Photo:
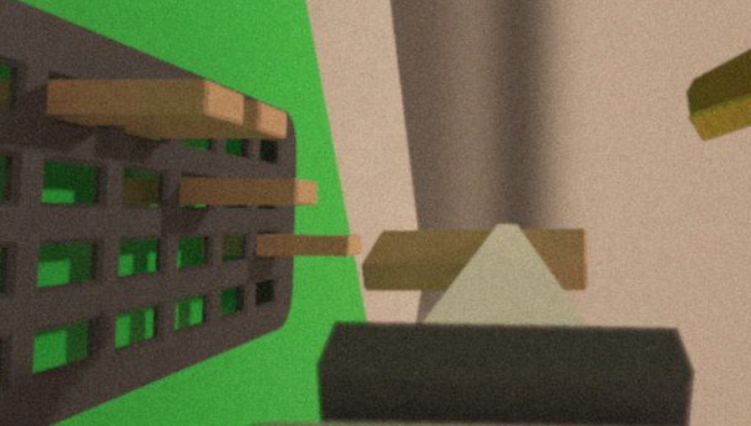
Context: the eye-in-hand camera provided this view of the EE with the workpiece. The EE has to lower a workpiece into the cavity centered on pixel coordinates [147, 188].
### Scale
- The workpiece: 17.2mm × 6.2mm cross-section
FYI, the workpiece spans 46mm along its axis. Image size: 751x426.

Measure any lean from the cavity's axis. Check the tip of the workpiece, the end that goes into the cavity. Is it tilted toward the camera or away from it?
Away from it

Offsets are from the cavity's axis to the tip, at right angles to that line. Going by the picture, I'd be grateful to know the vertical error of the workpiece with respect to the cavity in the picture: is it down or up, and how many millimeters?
Down, 15.1 mm

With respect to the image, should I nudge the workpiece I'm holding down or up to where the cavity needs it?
up
